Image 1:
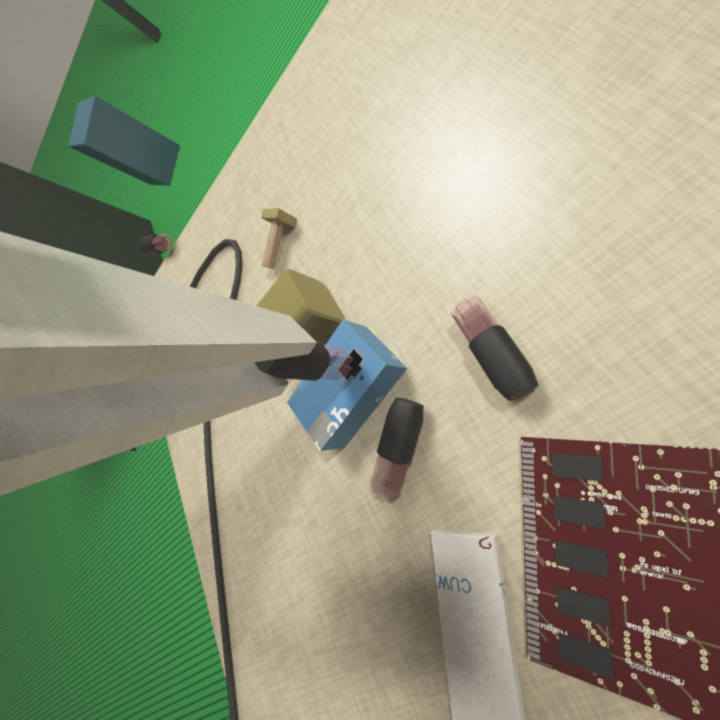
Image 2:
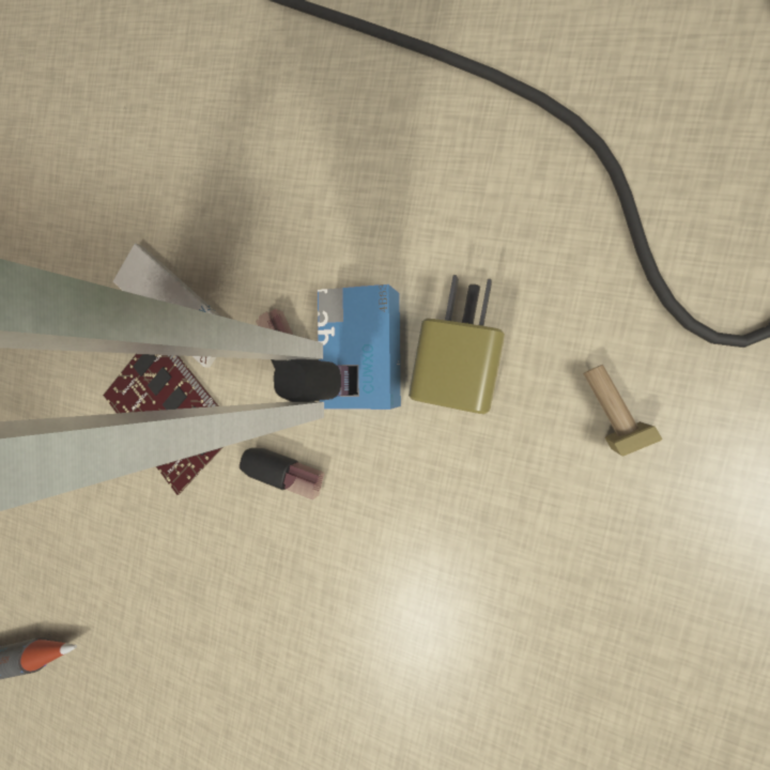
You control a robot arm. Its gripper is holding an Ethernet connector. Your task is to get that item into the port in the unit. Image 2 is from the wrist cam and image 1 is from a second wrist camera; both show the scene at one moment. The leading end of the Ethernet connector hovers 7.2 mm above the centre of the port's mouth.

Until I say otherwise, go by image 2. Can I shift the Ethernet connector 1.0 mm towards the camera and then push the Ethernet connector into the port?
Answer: Yes. It's already straight, so go ahead.
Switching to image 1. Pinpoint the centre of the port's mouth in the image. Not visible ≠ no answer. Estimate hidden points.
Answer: (350, 364)
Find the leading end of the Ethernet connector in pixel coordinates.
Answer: (341, 364)
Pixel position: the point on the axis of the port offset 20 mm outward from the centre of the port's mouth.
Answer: (318, 359)
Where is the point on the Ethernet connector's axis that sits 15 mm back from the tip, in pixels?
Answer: (316, 361)
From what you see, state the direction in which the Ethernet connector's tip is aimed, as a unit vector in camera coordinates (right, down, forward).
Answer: [0.59, 0.10, 0.81]
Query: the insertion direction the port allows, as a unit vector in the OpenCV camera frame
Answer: [0.58, 0.11, 0.81]
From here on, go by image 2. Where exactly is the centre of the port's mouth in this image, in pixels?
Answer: (349, 380)
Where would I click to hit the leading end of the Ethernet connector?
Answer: (340, 380)
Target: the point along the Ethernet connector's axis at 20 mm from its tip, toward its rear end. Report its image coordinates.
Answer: (318, 380)
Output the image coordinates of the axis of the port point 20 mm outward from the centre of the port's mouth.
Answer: (329, 381)
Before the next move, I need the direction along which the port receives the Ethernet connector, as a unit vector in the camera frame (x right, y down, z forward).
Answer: [0.27, -0.02, 0.96]
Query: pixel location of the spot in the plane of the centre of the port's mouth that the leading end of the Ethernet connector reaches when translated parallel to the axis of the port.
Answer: (347, 380)
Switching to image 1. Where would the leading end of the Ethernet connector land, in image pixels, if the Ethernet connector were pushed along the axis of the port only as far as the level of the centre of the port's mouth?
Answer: (351, 366)
